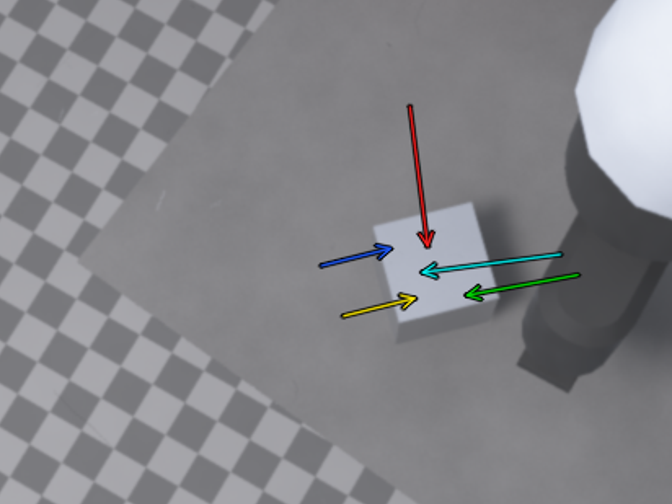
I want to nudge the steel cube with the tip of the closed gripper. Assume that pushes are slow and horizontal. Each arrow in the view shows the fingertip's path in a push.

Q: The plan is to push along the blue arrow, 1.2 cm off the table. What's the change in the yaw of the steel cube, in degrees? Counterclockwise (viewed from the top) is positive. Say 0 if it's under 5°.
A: -32
